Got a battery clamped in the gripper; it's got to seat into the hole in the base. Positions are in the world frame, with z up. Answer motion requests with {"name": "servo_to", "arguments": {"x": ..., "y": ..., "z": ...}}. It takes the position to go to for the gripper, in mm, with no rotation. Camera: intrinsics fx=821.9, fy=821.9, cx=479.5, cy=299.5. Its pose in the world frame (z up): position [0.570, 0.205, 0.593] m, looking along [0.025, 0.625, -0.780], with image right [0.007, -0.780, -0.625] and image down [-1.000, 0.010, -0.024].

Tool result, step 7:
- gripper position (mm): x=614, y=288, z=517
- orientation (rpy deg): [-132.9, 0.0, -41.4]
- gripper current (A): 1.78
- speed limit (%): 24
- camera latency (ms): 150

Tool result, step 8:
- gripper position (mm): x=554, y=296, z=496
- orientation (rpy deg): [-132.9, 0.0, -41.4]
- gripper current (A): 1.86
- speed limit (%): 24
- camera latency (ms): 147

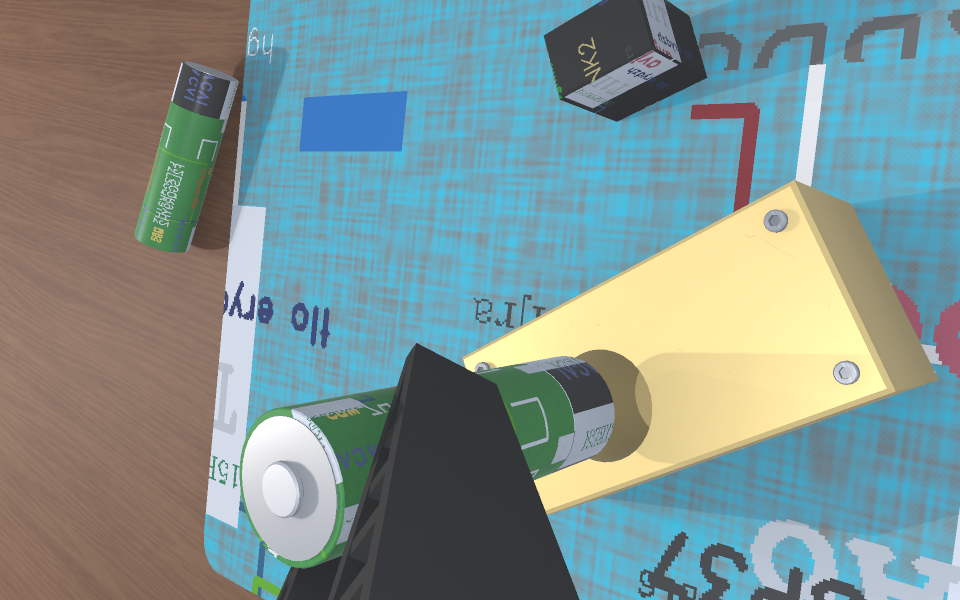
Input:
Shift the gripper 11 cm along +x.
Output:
{"name": "servo_to", "arguments": {"x": 664, "y": 296, "z": 496}}

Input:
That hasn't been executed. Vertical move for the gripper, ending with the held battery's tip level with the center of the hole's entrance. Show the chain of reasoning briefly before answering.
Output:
Now at x=554, y=296, z=496
Move by x=0, y=0, z=-9
x: 554 + 0 = 554
y: 296 + 0 = 296
z: 496 - 9 = 487
=> {"name": "servo_to", "arguments": {"x": 554, "y": 296, "z": 487}}
